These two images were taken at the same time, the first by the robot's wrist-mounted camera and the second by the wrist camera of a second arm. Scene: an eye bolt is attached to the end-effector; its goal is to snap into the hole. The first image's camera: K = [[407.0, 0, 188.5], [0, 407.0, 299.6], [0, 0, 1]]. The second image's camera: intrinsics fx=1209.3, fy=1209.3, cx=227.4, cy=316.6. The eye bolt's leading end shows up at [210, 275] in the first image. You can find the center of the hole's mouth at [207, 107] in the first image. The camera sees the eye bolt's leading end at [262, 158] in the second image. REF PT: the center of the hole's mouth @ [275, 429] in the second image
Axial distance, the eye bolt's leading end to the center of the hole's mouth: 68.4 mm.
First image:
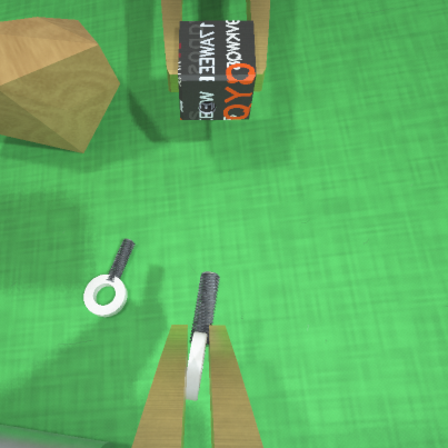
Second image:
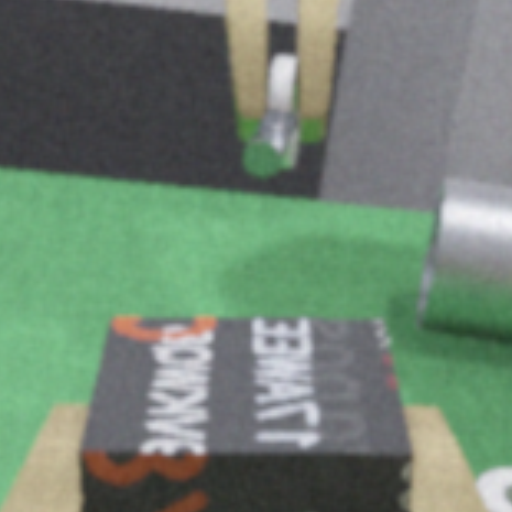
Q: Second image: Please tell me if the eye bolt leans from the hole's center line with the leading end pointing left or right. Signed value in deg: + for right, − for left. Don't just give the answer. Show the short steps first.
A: Leading end at [262, 158]
30 mm back along its center line: [286, 107]
If it were straight, that would be at [260, 106]
The difference has a component of 25.9 px right
At about 5.8 px/mm, that's 25.9 / 5.8 = 4.5 mm
Its tail end leans asin(4.5 / 30) = 9° that way, so its leading end points left
So: -9

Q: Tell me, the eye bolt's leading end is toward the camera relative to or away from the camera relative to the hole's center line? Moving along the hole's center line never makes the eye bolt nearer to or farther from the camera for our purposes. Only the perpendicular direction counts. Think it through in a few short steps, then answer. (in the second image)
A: The second image: leading end at [262, 158], hole at [275, 429]
The first image: leading end at [210, 275], hole at [207, 107]
Let g be the gap along the axis, d the offset away from the second image's camera, and s the offset to the right in the second image
s ≈ -0.4 mm
In the second image it looks 40.6 mm out along the axis: 0.5 g - 0.86 d = 40.6
In the first image it looks 44.3 mm out along the axis: 0.72 g + 0.69 d - 0.05 s = 44.3
Solving: g = 68.5 mm, d = -7.4 mm
So: Toward
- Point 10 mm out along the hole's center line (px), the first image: [207, 130]
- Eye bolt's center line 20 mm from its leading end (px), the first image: [200, 341]
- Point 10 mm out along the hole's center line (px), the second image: [273, 382]
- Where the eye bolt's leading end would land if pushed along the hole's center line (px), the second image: [268, 366]
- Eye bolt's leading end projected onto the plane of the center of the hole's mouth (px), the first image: [209, 91]

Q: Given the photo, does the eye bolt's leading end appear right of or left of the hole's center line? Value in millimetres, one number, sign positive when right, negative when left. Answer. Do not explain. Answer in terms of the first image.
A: 0.9
